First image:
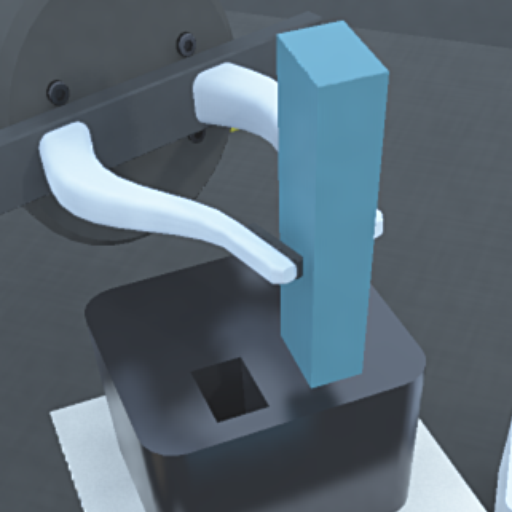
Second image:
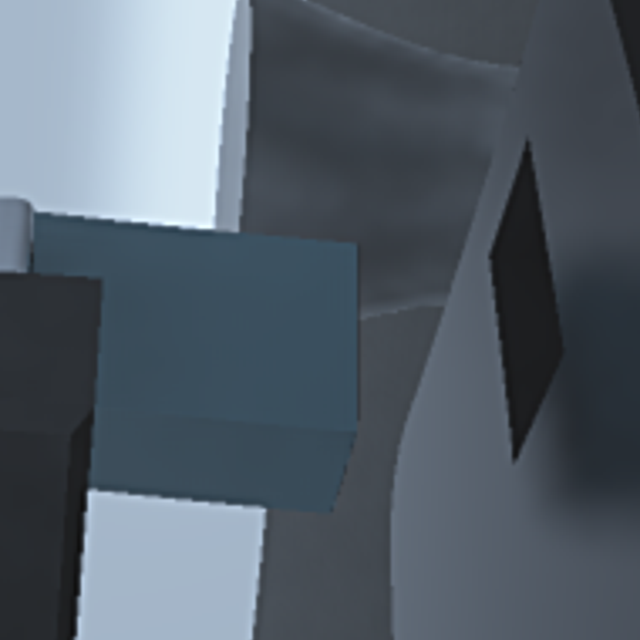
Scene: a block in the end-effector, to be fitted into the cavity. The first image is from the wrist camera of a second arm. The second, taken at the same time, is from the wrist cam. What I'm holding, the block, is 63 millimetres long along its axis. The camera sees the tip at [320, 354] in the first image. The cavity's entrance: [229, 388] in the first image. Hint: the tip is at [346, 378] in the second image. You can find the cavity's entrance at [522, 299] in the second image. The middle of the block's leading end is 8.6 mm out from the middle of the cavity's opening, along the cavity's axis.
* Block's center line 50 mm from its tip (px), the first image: [328, 133]
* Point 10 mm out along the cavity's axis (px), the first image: [225, 354]
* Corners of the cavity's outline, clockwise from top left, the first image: [190, 371], [240, 356], [269, 406], [217, 423]
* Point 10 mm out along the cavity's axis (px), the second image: [376, 291]
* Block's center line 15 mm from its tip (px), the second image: [156, 360]
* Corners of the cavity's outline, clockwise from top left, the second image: [528, 135], [564, 352], [513, 466], [488, 255]
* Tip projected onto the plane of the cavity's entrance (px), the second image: [453, 384]
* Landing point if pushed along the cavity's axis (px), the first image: [320, 384]
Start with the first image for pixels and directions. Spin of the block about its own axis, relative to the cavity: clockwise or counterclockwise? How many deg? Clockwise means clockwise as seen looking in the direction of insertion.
Clockwise, 1°
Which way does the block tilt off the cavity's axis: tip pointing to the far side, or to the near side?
Far side
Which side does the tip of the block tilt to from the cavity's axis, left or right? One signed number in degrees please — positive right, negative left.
-1
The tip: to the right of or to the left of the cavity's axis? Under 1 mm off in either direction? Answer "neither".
Right
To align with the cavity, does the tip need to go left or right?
Left
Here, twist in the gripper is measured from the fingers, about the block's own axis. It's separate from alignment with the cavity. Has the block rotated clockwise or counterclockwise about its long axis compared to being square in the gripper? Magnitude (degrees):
Clockwise, 17°
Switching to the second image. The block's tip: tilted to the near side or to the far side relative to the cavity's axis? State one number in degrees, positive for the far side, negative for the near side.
-2
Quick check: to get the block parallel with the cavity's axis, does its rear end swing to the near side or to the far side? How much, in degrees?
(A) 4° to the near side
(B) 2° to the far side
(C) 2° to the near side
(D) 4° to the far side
C
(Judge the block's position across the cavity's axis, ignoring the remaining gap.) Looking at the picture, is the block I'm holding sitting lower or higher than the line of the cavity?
lower
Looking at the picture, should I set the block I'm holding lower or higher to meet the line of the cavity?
higher
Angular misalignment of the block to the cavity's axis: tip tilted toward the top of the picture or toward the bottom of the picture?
Down
